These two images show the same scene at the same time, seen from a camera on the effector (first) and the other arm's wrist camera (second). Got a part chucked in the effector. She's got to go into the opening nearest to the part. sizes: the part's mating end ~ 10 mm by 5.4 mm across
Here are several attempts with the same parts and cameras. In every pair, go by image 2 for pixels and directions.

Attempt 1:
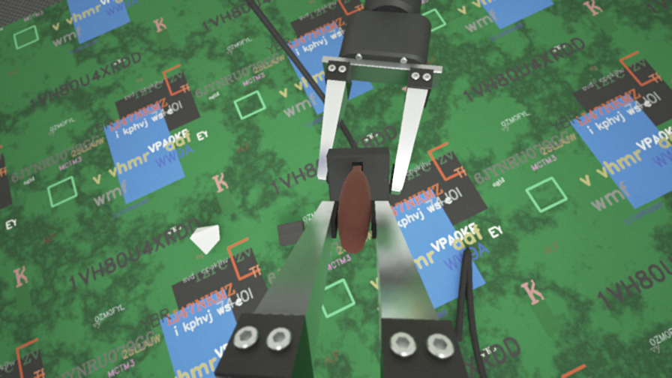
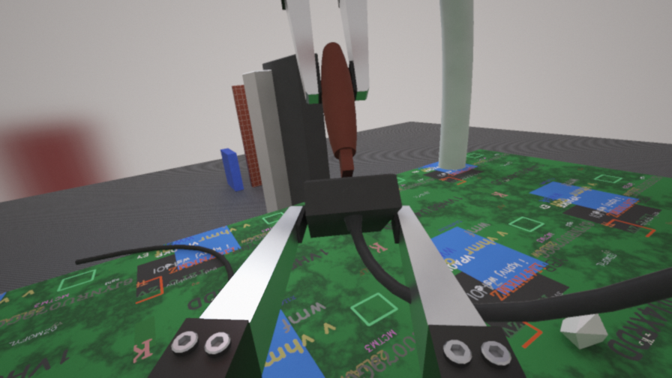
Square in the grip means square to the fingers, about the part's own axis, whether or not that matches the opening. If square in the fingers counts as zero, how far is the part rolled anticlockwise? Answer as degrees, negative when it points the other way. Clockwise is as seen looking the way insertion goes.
0
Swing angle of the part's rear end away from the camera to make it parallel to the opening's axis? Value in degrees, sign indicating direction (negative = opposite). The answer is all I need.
0
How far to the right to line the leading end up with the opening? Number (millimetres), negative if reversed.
0.0
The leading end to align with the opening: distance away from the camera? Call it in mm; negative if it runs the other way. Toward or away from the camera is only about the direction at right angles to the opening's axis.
0.0
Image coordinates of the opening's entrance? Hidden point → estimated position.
(348, 183)
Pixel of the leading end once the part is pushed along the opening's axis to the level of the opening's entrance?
(348, 183)

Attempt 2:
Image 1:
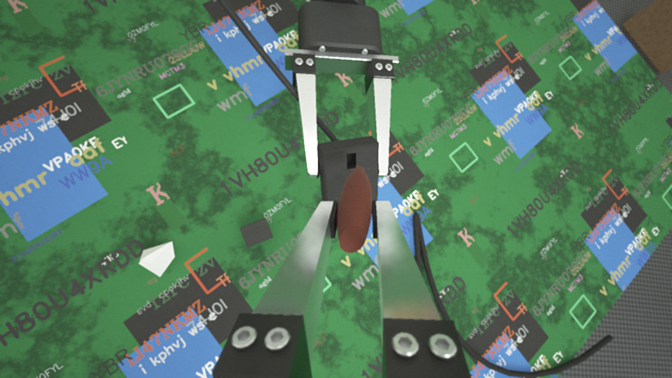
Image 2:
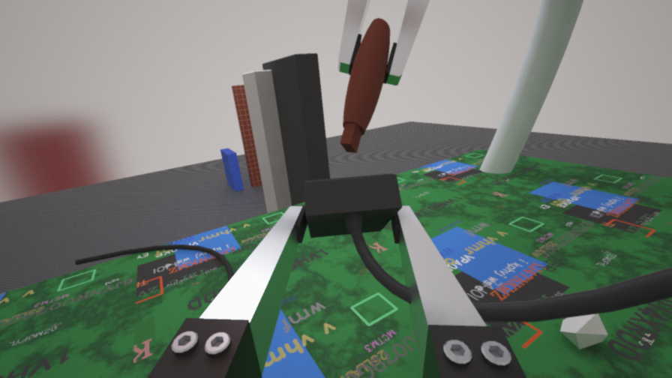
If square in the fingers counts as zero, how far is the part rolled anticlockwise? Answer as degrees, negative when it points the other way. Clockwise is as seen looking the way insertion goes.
-24
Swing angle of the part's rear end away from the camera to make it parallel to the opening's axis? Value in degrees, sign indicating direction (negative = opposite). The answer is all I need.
+2
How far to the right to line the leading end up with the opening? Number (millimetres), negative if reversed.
-2.0
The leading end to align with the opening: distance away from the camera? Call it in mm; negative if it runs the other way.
-0.3
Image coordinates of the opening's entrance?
(348, 183)
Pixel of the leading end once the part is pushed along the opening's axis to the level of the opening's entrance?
(353, 183)

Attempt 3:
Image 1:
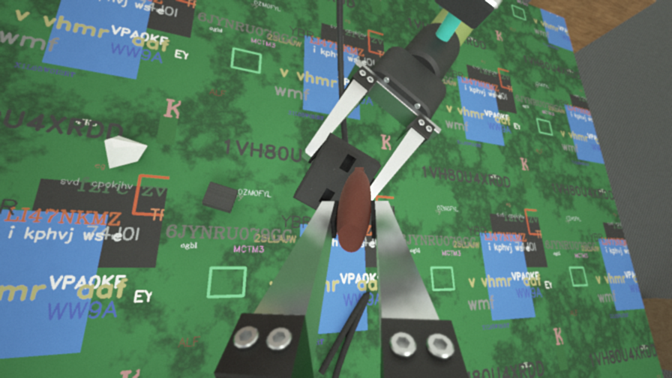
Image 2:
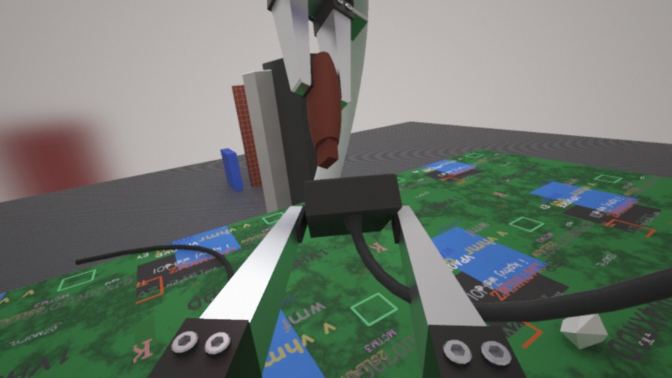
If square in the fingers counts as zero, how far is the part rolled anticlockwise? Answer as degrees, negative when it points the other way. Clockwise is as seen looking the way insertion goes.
0
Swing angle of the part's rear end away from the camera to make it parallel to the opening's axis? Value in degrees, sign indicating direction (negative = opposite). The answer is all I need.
-10
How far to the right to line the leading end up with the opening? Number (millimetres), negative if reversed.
+8.5
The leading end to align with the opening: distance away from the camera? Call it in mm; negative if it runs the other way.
+0.7
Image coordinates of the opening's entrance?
(348, 183)
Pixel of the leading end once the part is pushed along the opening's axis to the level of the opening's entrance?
(330, 185)

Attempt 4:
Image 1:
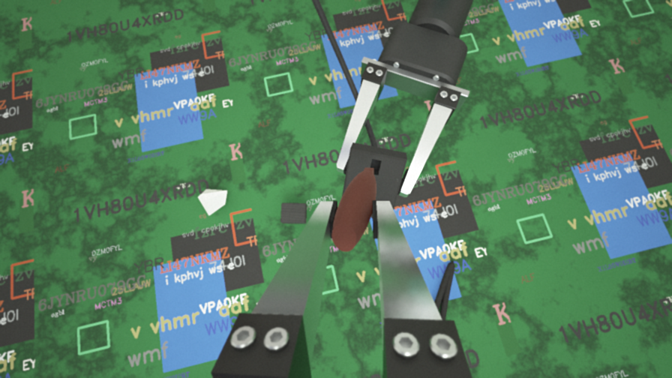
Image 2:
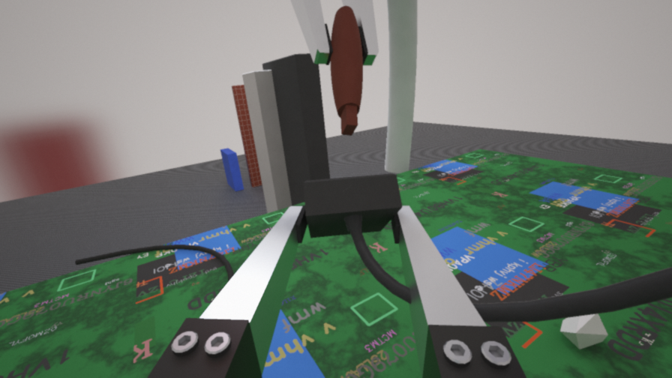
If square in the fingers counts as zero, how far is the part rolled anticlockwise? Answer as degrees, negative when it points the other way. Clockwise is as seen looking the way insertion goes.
0
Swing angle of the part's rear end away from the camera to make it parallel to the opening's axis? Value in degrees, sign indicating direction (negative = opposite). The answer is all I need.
-1
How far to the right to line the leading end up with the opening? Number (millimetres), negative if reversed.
-3.6
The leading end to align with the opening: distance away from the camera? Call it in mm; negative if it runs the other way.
+3.5
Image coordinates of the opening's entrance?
(348, 183)
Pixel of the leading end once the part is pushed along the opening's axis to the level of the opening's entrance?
(356, 180)
